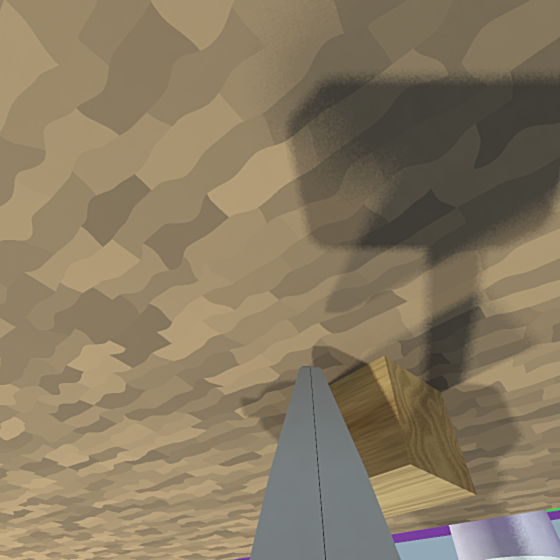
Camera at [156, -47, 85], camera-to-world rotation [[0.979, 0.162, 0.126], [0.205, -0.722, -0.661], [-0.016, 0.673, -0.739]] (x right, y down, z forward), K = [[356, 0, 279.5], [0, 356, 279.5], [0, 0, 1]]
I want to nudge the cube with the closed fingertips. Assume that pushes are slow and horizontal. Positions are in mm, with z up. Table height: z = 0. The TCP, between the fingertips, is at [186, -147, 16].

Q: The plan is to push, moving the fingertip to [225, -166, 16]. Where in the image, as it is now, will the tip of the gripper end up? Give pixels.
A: [393, 410]

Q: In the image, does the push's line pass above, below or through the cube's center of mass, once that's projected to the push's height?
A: Above it

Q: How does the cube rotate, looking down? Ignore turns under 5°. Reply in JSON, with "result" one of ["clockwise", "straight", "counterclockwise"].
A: {"result": "clockwise"}

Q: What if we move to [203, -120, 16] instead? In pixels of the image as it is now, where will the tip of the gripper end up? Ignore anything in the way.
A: [388, 326]

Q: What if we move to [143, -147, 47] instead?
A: [152, 450]

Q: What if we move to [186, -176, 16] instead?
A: [290, 410]

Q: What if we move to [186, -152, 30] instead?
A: [305, 418]

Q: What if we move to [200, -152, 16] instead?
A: [343, 382]

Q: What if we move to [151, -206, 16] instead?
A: [196, 433]
